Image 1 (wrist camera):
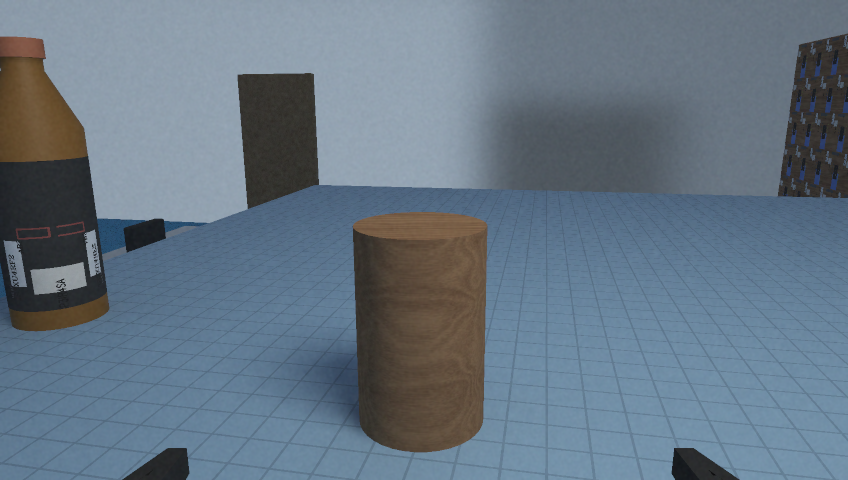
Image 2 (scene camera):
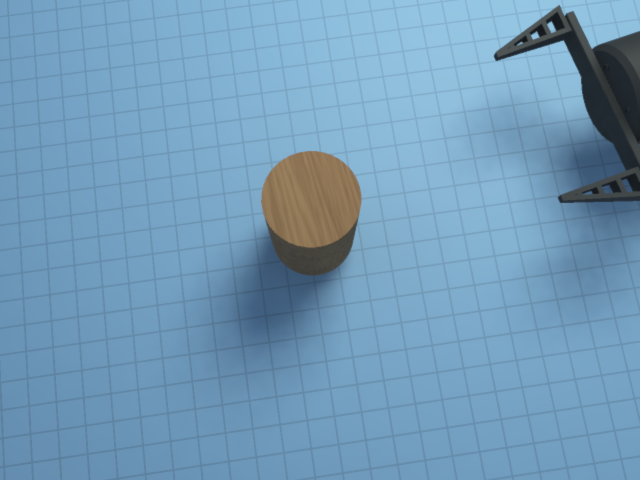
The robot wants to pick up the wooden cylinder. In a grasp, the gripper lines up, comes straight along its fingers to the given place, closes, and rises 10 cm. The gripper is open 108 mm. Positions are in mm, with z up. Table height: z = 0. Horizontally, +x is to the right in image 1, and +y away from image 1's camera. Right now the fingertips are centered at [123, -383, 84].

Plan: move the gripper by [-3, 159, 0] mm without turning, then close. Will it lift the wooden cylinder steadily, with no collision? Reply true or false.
true

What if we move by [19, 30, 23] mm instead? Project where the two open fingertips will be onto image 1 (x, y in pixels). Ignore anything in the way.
[298, 315] and [706, 314]

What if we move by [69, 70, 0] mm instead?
[472, 335] and [789, 335]

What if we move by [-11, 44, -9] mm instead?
[212, 399] and [571, 399]

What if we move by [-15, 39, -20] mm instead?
[194, 442] and [558, 442]

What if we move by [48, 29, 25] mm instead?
[407, 307] and [821, 306]

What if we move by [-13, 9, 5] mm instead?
[148, 419] and [605, 418]
